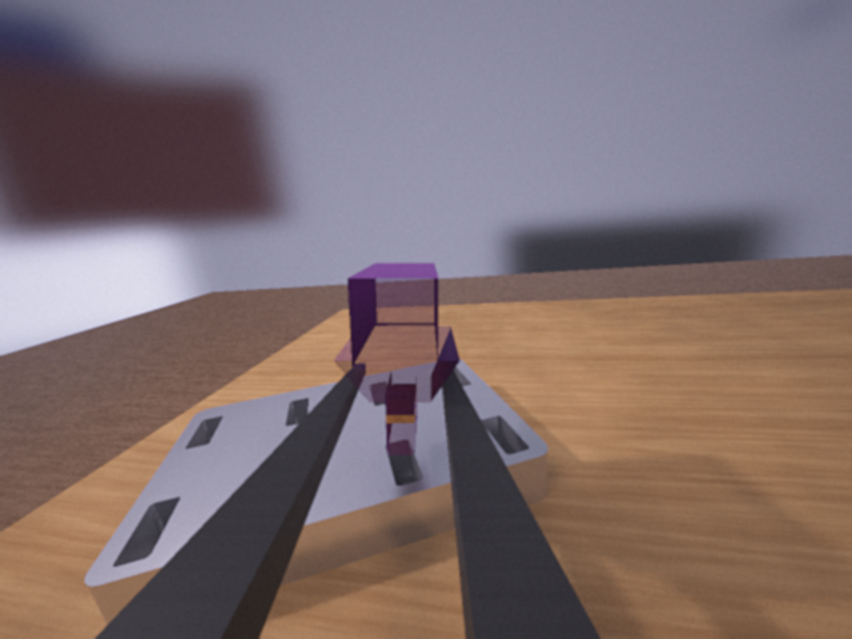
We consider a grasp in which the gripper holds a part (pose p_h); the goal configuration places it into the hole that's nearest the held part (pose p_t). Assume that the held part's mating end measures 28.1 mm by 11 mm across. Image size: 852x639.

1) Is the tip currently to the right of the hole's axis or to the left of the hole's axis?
Right
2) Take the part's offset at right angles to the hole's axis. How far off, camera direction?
2.0 mm too close to the camera.
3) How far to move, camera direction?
2.0 mm away from the camera.
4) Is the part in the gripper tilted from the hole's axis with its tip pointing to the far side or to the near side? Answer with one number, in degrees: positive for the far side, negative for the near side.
-3
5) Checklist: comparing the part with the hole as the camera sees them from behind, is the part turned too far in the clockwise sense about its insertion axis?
Yes
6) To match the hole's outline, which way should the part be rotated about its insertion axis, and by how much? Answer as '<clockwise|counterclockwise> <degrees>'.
counterclockwise 15
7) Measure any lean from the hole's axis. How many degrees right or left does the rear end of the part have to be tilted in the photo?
6° left.
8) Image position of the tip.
(403, 435)
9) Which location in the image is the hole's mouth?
(402, 460)
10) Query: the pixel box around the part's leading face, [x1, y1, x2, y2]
[386, 419, 416, 455]
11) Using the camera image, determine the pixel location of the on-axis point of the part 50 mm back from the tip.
(401, 317)
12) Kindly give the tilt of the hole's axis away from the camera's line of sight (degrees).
52 degrees
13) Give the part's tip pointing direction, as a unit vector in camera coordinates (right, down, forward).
[0.00, 0.97, 0.23]
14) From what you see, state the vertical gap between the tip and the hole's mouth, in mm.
13.5 mm
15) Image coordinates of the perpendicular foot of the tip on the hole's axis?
(399, 433)
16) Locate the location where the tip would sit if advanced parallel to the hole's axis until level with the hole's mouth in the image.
(406, 462)
